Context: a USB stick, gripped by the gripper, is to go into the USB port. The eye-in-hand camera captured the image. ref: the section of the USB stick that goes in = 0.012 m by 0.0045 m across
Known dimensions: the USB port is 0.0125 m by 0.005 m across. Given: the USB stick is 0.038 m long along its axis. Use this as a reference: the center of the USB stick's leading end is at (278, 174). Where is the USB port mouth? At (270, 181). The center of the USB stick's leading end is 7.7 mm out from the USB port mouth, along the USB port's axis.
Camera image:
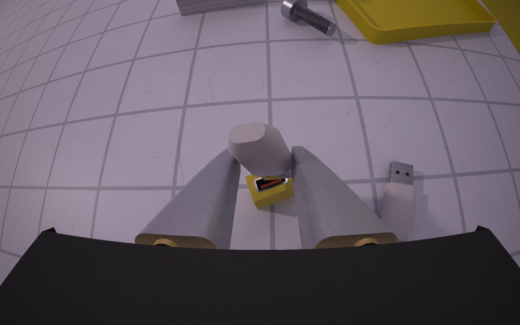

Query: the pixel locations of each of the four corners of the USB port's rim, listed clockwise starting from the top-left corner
(255, 180), (282, 171), (286, 181), (258, 191)
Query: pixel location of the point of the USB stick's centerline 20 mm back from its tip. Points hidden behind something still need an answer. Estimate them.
(264, 155)
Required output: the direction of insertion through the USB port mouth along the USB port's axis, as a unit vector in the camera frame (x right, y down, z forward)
[0.10, 0.39, 0.91]
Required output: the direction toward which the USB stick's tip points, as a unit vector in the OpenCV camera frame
[0.30, 0.35, 0.89]
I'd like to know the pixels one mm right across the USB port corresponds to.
2.3
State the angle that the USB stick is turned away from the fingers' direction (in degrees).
51
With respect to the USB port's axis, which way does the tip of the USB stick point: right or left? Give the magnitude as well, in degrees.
12° right
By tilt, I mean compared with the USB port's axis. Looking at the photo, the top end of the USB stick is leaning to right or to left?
left
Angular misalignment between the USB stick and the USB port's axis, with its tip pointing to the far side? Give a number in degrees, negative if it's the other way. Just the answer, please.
0
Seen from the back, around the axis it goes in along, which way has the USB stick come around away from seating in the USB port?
Clockwise
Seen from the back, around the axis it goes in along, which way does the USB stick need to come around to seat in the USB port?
Counterclockwise
